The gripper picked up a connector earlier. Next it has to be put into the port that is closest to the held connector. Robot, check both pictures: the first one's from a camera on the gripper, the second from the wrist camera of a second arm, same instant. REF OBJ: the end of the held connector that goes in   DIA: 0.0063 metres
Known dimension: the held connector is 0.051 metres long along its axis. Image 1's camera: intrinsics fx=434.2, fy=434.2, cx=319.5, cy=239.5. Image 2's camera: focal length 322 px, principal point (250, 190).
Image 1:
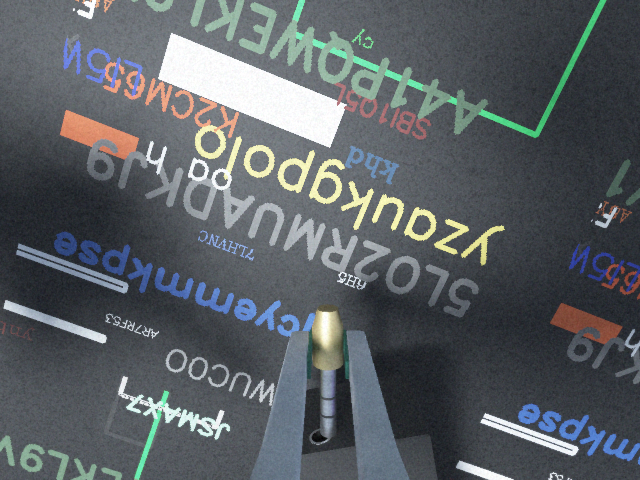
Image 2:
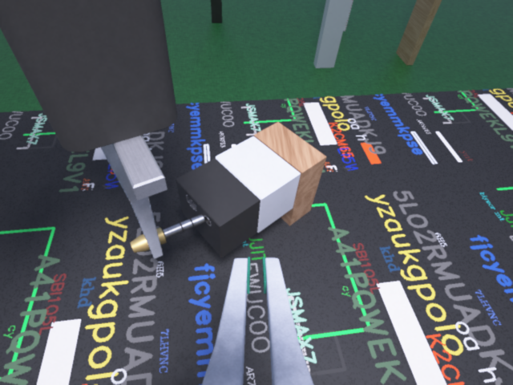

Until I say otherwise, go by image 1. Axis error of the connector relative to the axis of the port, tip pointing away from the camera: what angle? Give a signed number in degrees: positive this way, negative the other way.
3
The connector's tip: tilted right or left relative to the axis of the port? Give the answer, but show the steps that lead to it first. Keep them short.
Tip at (328, 433)
50 mm back along its center line: (327, 310)
If it were straight, that would be at (301, 312)
The difference has a component of 26.1 px right
At about 2.86 px/mm, that's 26.1 / 2.86 = 9.1 mm
Its rear end leans asin(9.1 / 50) = 10° that way, so its tip points left
Answer: left
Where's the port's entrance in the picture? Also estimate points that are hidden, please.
(320, 436)
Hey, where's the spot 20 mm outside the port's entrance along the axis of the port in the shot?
(309, 389)
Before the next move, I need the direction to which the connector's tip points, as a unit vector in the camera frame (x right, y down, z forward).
[0.01, 0.97, 0.25]
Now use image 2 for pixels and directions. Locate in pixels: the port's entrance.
(207, 220)
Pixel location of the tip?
(204, 217)
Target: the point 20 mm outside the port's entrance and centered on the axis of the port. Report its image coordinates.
(183, 236)
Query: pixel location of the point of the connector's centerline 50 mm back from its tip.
(133, 247)
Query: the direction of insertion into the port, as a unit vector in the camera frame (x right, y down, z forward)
[0.76, -0.48, 0.44]
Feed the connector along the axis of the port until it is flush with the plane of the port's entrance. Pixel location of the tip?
(204, 217)
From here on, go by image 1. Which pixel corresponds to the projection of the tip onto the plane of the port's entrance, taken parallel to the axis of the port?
(329, 435)
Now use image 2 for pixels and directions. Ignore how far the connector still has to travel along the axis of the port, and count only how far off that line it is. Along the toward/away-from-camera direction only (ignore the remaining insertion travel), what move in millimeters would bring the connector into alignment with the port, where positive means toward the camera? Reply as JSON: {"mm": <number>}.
{"mm": 1.5}
